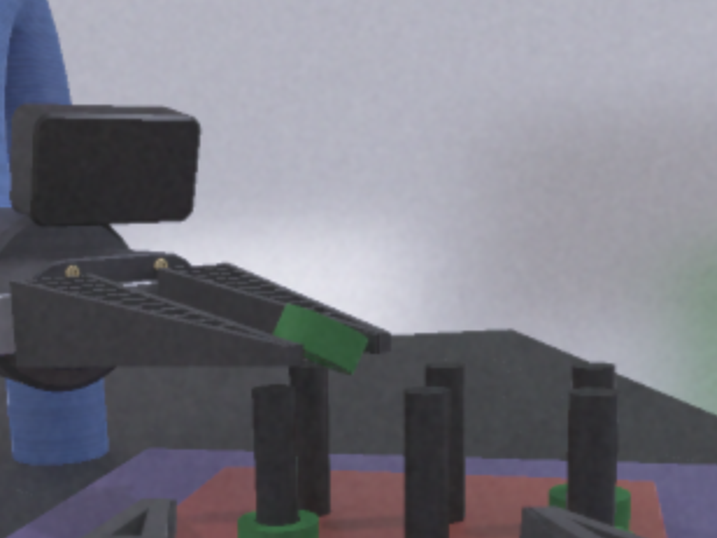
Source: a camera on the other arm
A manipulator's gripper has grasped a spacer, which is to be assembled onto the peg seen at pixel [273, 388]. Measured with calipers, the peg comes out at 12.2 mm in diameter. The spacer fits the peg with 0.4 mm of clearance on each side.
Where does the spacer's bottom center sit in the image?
(311,357)
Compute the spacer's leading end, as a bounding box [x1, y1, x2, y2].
[271, 339, 352, 375]
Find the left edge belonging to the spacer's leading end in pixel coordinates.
(270,340)
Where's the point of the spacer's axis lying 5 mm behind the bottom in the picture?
(319,340)
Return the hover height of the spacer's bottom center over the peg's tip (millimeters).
10.6 mm
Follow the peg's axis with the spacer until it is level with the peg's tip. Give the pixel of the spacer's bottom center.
(312,397)
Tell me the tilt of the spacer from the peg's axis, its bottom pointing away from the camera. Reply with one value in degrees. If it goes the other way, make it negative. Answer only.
-13
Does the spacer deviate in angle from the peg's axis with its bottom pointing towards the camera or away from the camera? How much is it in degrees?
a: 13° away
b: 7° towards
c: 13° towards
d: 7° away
c
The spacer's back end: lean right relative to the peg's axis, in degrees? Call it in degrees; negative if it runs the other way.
25
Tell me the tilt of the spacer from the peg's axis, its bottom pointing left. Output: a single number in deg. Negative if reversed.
25
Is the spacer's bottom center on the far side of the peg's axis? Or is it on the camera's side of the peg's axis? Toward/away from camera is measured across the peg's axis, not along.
camera's side
